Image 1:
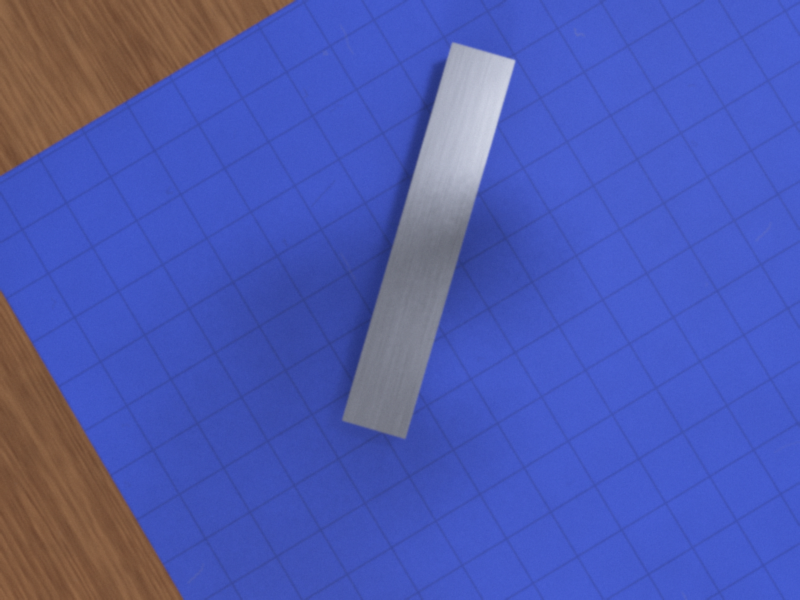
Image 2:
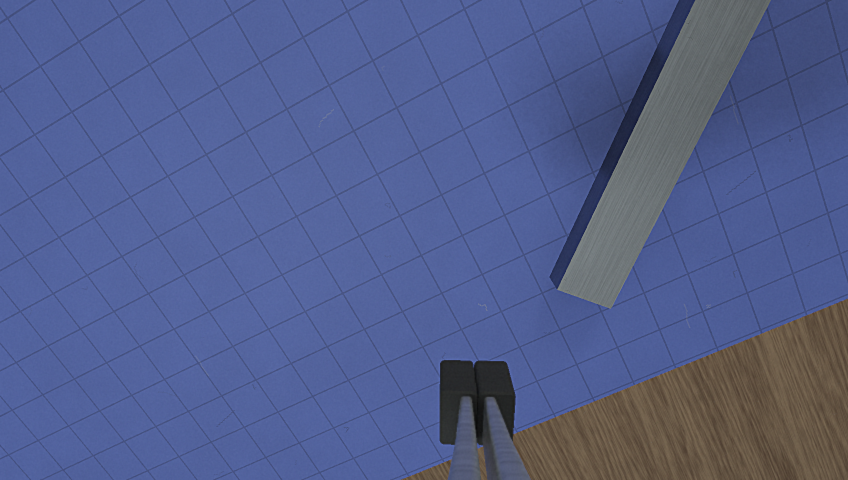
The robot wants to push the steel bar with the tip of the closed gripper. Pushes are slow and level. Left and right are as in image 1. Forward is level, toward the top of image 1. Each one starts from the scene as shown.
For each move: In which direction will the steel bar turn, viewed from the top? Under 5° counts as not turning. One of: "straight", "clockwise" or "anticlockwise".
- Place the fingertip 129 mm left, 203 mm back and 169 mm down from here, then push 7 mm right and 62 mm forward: straight
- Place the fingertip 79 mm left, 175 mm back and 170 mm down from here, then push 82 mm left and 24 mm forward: clockwise
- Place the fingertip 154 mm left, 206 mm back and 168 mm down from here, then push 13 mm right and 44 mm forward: straight
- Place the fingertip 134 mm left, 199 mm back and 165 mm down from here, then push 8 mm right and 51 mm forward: straight
